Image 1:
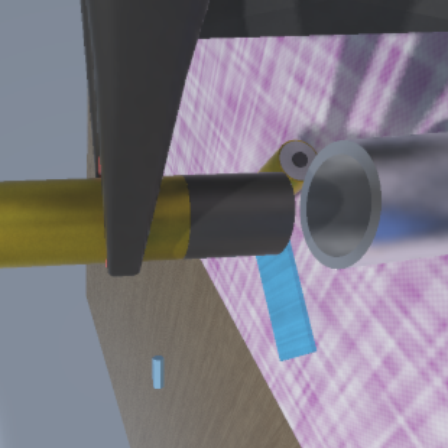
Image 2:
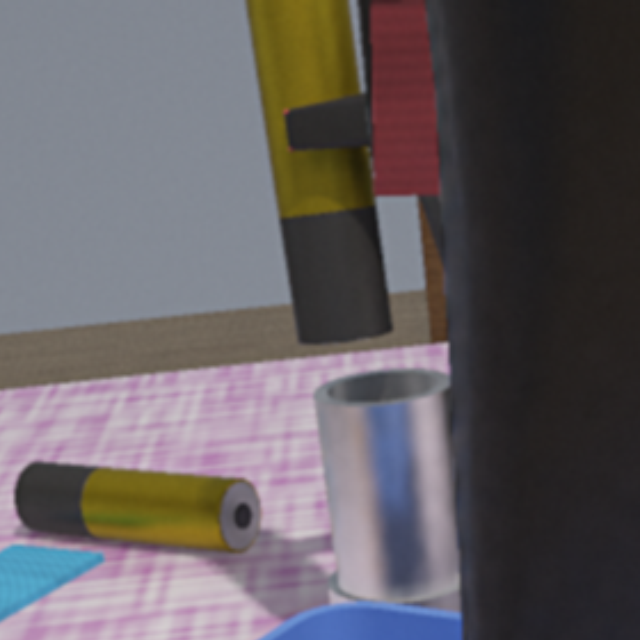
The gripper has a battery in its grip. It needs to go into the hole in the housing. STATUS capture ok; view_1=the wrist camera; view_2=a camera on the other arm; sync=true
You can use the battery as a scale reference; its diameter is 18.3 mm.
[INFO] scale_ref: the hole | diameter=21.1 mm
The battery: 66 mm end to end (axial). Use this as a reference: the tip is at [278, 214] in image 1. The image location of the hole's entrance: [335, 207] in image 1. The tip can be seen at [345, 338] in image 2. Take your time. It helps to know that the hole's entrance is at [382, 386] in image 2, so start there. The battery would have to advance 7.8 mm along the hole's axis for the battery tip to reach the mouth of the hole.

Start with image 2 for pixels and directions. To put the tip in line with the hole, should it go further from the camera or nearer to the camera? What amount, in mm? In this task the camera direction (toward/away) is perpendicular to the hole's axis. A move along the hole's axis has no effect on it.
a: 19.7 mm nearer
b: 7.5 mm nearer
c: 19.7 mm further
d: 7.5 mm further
b
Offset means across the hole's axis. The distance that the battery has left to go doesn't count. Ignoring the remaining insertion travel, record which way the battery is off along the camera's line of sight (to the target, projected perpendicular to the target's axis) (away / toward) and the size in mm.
Away, 7.5 mm
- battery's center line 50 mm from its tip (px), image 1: [58, 223]
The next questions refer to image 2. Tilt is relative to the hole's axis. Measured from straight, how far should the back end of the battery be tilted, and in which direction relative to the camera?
8°, toward the camera
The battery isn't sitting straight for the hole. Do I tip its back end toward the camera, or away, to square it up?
Toward
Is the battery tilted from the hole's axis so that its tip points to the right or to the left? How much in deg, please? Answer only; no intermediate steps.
right, 1°
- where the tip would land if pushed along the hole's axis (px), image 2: [350, 379]
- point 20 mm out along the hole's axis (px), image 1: [249, 216]
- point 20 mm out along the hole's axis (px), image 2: [370, 276]
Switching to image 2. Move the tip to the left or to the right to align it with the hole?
right
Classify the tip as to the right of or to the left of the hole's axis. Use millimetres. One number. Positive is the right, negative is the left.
-5.8
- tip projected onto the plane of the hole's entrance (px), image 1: [308, 210]
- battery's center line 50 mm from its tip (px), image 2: [304, 49]
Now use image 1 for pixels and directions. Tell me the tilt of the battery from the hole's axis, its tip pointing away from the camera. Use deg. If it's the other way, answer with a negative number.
-7
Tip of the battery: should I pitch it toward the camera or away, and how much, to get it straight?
Away, 7°
